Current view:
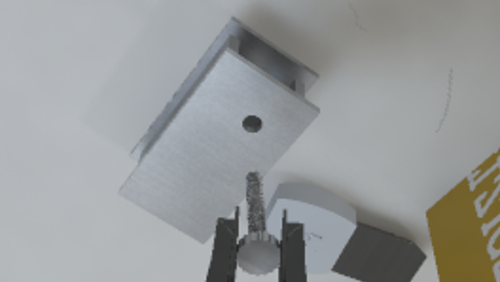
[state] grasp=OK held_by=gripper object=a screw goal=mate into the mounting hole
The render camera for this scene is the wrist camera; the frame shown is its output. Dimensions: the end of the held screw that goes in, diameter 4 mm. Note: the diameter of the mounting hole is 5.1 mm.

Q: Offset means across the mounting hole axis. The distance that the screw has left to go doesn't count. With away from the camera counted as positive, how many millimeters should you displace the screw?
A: -2.0 mm
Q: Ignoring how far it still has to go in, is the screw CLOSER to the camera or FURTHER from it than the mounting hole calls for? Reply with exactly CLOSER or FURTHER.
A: FURTHER
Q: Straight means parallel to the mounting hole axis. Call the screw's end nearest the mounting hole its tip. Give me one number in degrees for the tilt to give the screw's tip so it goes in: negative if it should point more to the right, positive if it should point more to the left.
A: -5°
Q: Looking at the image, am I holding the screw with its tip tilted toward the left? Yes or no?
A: Yes
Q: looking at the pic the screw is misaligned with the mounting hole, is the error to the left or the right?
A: to the right
